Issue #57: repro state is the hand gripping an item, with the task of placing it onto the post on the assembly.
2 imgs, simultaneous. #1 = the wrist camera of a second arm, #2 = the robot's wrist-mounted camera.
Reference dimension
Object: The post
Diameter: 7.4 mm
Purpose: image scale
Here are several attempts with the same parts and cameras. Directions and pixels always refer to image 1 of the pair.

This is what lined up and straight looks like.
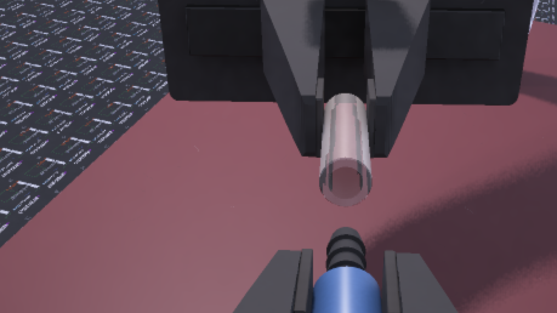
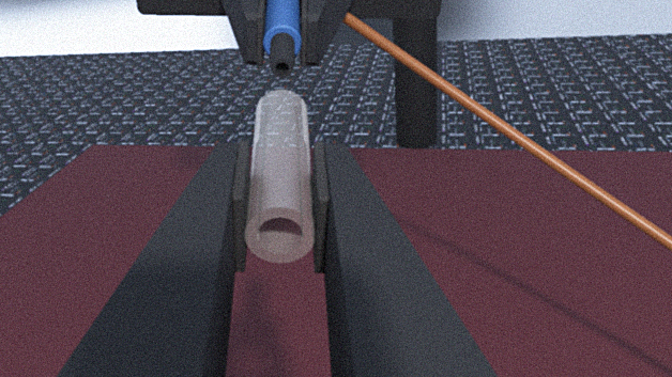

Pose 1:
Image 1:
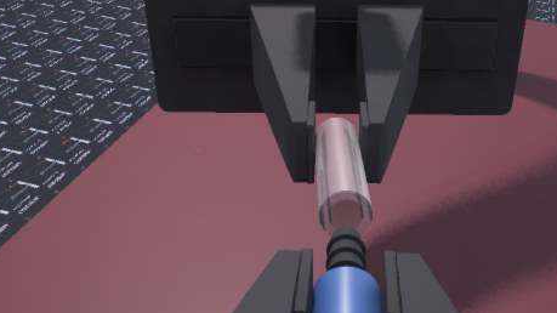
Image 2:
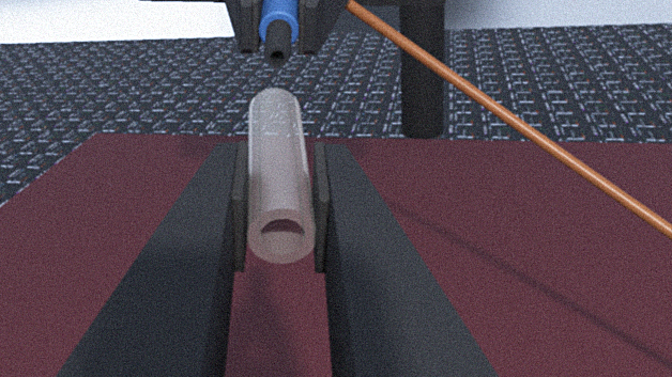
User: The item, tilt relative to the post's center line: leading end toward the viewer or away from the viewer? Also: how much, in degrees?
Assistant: 0°
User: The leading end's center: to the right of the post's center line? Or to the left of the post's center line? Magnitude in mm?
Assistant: 0 mm
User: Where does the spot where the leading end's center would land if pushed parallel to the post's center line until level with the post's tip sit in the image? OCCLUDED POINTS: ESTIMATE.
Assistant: [346, 262]
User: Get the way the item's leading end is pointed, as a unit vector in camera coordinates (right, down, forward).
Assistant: [0.04, 0.56, -0.83]

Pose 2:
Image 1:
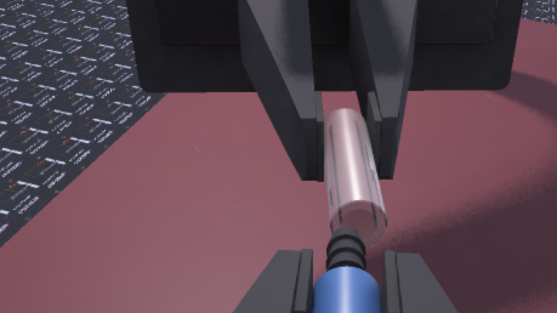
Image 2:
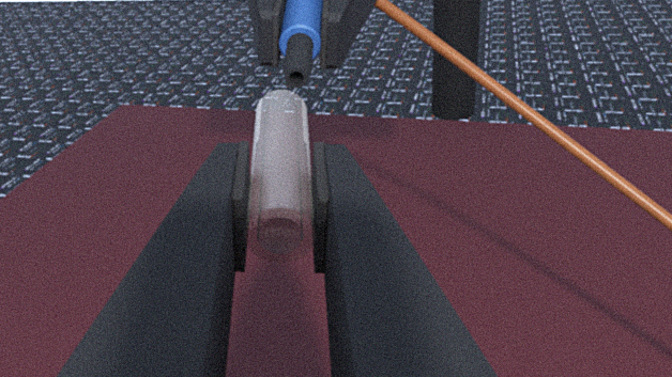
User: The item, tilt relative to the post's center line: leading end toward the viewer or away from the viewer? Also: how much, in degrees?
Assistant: 5° away
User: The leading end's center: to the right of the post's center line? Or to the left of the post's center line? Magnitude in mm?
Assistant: 3 mm right
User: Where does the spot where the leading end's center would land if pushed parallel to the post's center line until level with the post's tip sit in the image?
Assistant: [360, 253]
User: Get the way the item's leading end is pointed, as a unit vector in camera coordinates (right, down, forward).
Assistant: [0.05, 0.62, -0.78]

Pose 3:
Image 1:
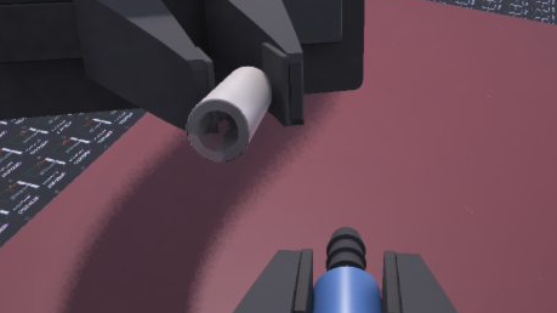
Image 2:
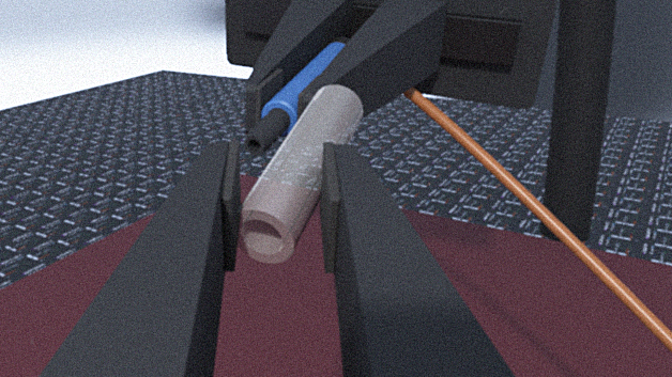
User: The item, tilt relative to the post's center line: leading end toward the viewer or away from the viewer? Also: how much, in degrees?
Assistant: 8° toward
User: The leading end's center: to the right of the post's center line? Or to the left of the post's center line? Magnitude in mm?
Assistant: 27 mm left
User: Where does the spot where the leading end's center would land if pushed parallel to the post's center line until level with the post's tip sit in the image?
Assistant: [210, 147]
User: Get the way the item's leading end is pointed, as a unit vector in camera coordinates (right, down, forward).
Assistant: [-0.02, 0.44, -0.90]

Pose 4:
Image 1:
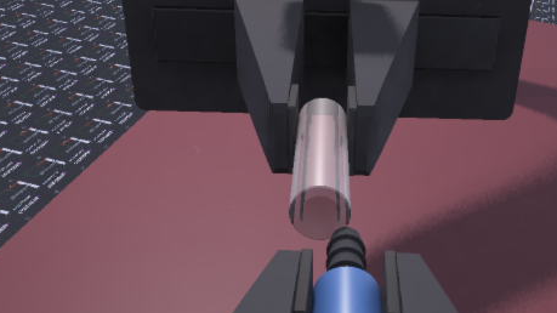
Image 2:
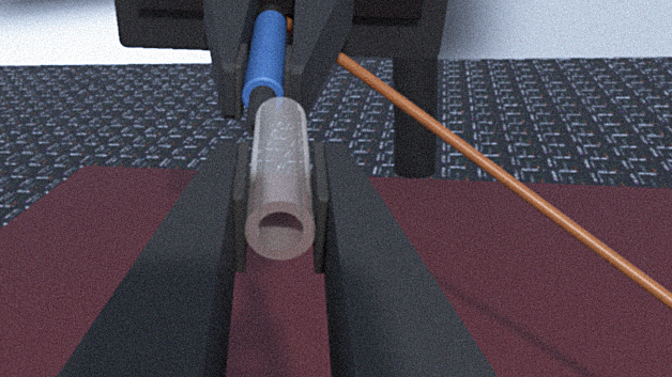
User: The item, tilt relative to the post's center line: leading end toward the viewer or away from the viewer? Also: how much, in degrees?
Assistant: 2° away
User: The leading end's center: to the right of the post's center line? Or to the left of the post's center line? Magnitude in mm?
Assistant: 5 mm left
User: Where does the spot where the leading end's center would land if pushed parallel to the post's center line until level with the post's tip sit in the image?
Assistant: [319, 220]
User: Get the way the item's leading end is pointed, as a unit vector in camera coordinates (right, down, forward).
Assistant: [0.00, 0.59, -0.81]
